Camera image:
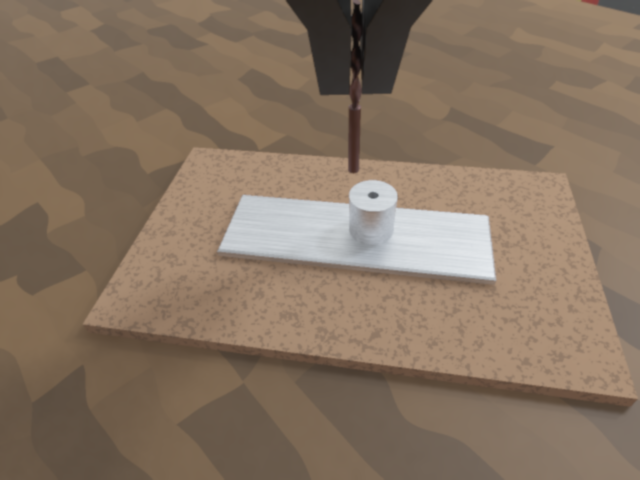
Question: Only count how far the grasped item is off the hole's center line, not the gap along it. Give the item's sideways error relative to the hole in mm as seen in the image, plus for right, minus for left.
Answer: -7.0 mm
